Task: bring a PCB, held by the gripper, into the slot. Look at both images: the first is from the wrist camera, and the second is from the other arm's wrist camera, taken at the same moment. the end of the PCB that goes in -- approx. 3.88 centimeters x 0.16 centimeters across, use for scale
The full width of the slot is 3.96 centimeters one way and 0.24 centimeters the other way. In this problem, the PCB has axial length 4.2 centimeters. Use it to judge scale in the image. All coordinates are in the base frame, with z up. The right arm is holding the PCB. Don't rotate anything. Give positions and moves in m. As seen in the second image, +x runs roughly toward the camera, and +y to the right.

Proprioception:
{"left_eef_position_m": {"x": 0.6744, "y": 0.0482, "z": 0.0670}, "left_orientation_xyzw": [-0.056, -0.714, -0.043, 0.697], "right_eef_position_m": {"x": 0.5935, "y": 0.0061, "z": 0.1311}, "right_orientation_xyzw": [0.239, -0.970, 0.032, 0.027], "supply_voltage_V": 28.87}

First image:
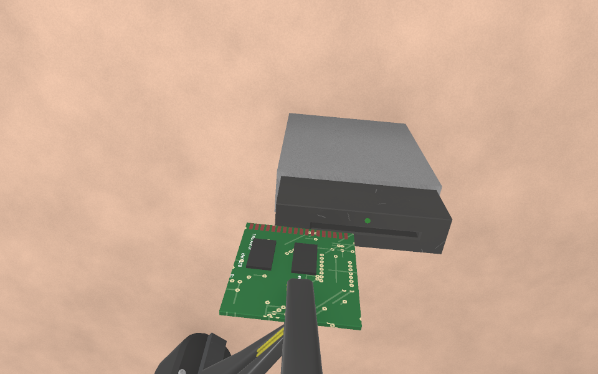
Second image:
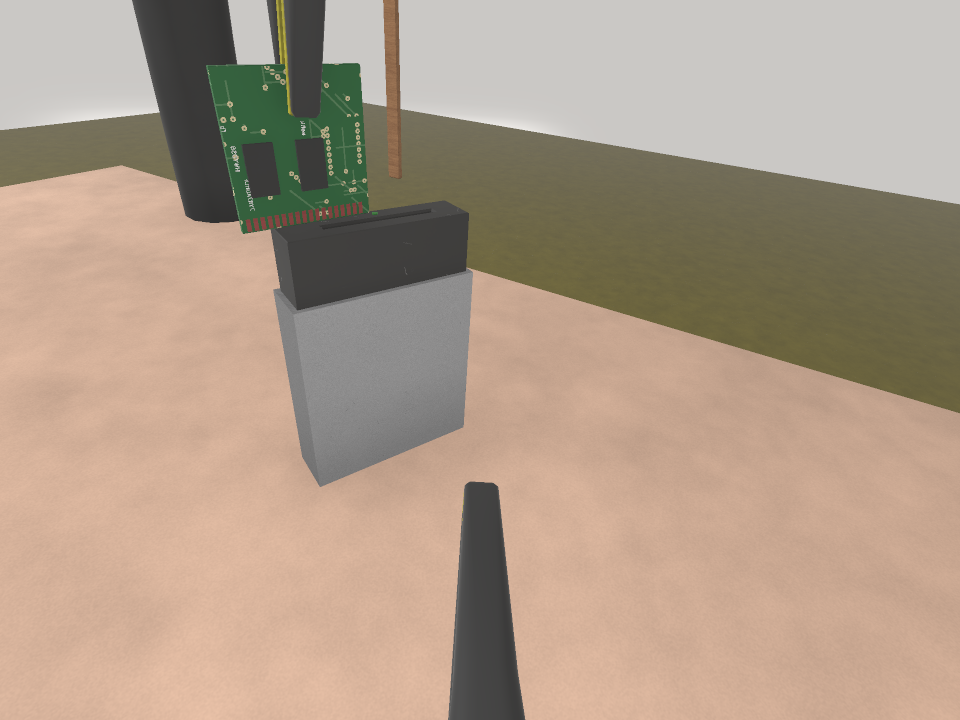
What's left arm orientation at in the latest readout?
[-0.056, -0.714, -0.043, 0.697]
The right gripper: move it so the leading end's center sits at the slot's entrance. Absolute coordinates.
{"x": 0.5820, "y": 0.0273, "z": 0.1287}
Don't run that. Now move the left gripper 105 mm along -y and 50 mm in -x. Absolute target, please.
{"x": 0.6244, "y": -0.0568, "z": 0.0670}
